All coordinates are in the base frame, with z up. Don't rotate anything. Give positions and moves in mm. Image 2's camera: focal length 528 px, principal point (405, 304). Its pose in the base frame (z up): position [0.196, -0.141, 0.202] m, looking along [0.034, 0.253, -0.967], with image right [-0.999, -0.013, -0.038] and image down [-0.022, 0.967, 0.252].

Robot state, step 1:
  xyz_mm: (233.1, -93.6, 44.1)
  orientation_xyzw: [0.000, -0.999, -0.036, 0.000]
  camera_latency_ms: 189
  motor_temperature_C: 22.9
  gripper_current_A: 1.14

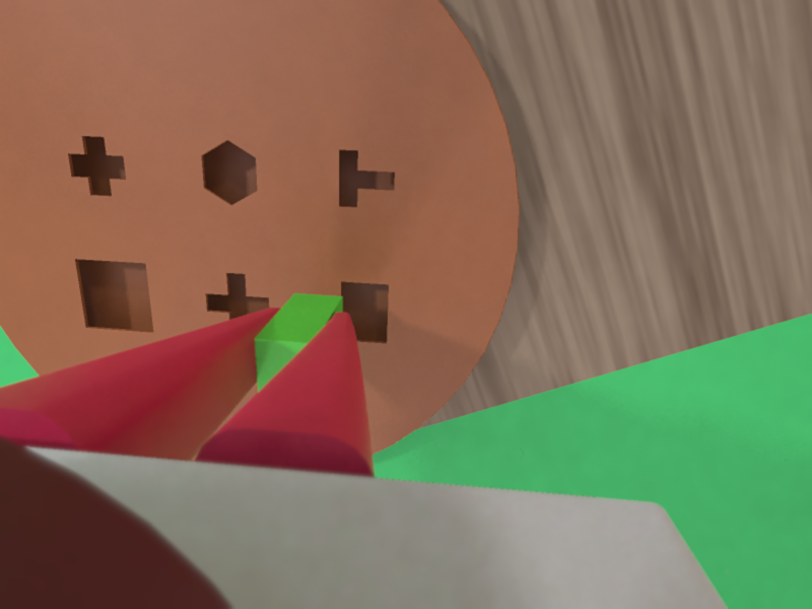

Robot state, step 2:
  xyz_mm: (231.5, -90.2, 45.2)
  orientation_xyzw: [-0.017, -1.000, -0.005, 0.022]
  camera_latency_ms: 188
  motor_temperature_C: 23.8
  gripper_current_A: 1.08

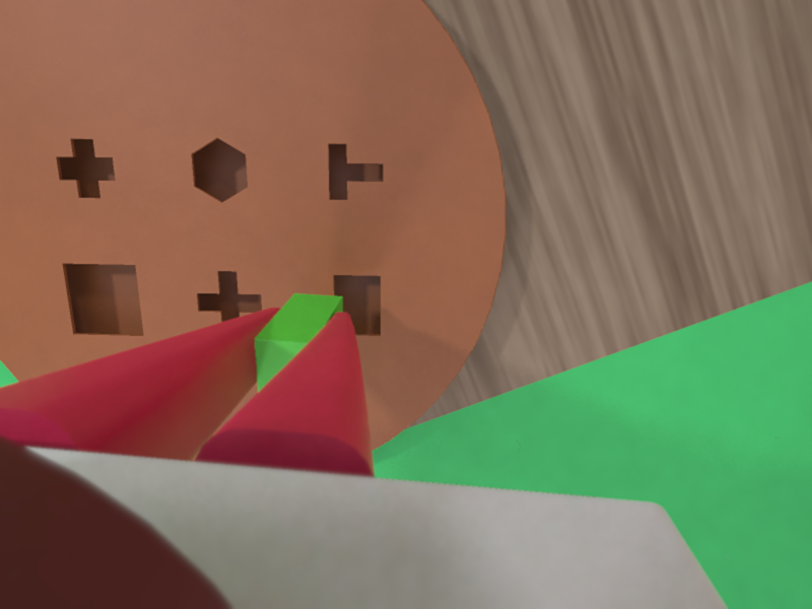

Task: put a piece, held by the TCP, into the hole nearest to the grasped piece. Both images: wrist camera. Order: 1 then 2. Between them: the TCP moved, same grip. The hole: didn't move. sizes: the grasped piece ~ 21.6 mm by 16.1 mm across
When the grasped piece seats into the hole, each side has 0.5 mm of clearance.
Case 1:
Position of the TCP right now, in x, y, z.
(231.5, -90.2, 45.2)

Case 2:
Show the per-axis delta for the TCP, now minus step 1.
(-1.6, 3.4, 1.1)

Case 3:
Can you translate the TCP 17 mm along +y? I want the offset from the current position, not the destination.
(0.0, 17.0, 0.0)
